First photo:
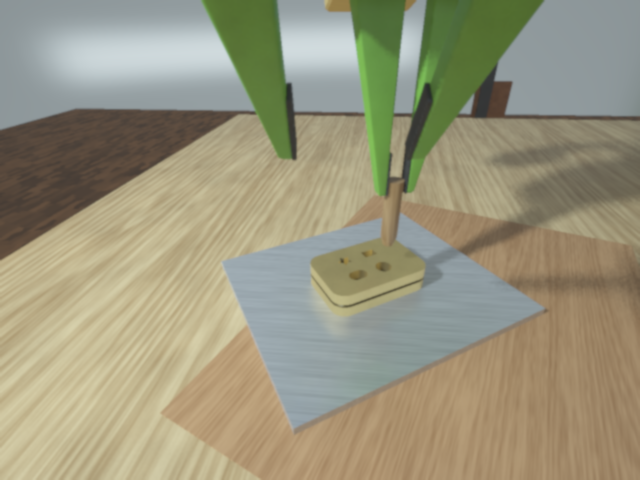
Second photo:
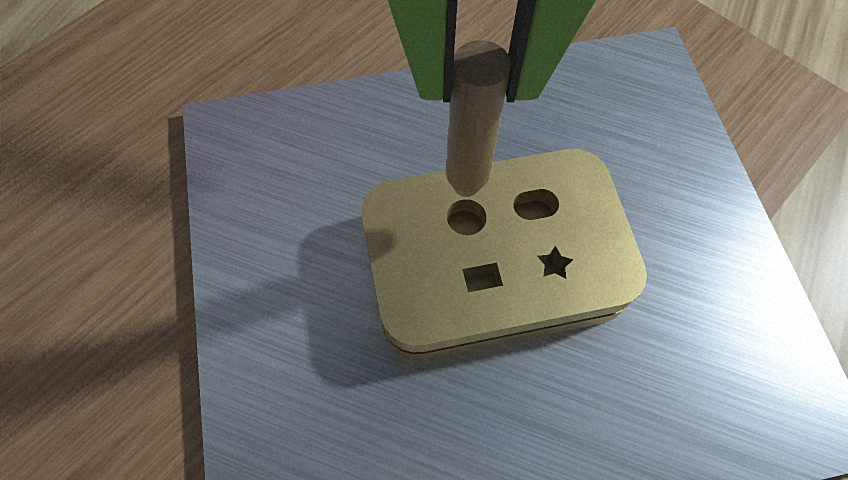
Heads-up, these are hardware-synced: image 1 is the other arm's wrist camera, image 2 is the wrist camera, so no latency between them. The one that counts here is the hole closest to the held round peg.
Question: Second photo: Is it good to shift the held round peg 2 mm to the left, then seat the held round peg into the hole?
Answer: Not yet. That move goes the wrong way. Shift the held round peg 2 mm to the right. Then slide it straight in.
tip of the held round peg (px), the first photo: (387, 243)
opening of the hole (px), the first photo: (383, 266)
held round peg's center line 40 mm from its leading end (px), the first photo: (394, 187)
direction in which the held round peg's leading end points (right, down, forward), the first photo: [0.01, 0.85, 0.53]
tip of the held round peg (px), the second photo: (466, 185)
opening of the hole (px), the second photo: (466, 217)
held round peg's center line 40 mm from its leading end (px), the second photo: (479, 81)
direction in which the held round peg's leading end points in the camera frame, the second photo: [0.00, 0.42, 0.91]
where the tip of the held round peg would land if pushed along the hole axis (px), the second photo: (461, 217)
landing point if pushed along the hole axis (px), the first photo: (385, 266)
